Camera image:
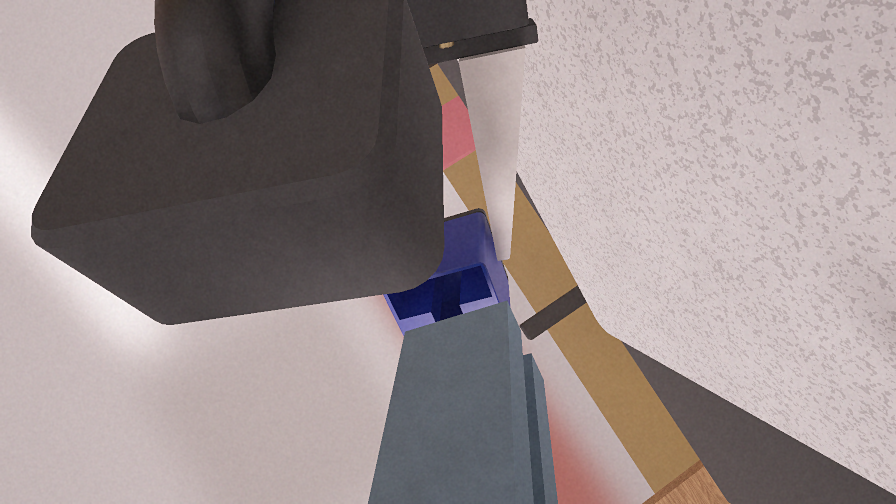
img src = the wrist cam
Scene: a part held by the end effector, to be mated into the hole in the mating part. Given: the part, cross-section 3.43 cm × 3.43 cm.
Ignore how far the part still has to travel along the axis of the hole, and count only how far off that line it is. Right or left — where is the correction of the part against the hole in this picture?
Left
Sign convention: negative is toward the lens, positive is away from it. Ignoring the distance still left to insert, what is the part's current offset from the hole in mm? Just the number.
-3.1
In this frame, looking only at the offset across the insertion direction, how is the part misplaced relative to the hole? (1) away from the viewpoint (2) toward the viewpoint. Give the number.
2
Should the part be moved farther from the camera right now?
Yes
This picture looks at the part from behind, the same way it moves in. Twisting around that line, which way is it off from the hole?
Counterclockwise.
